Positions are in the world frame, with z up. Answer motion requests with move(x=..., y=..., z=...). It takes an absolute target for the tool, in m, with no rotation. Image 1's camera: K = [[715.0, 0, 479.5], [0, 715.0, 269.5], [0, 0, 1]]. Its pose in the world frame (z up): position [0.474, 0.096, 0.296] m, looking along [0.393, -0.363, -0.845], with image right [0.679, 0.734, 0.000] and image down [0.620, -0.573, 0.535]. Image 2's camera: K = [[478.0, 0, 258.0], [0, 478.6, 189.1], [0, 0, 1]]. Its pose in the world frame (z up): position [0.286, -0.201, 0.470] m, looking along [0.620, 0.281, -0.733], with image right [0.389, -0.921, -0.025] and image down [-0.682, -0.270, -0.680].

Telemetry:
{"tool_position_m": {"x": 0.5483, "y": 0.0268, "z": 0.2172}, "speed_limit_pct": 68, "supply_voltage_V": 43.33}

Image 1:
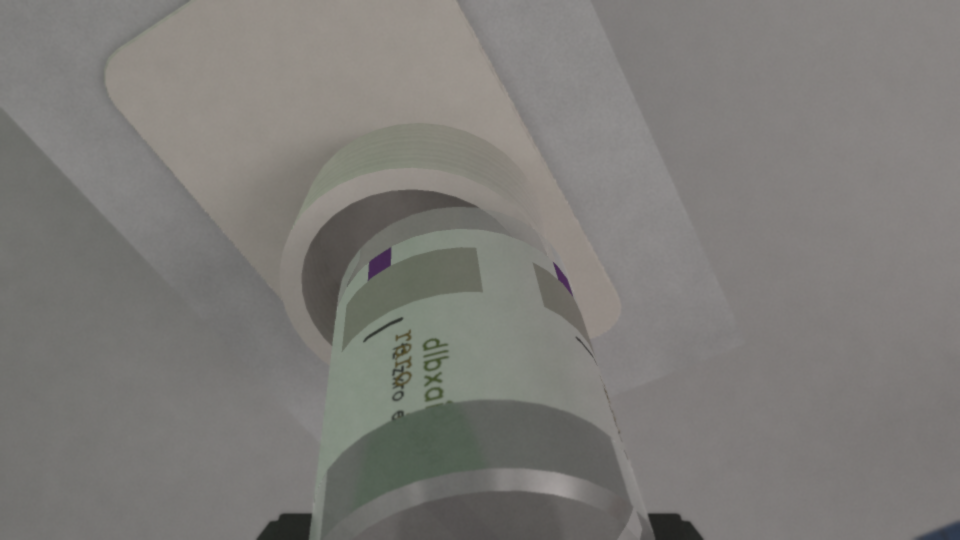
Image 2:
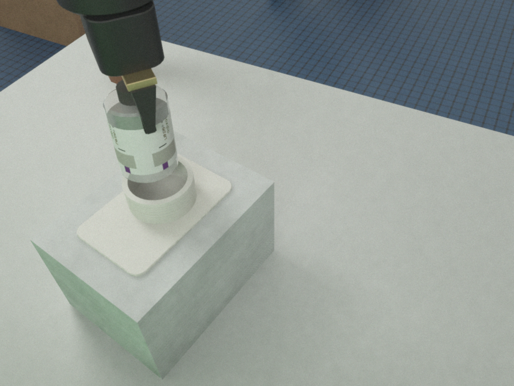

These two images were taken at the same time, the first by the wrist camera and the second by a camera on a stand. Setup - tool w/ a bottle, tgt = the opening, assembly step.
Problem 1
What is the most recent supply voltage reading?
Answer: 43.33 V
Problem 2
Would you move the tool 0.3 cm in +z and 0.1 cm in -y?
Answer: move(x=0.5483, y=0.0258, z=0.2202)
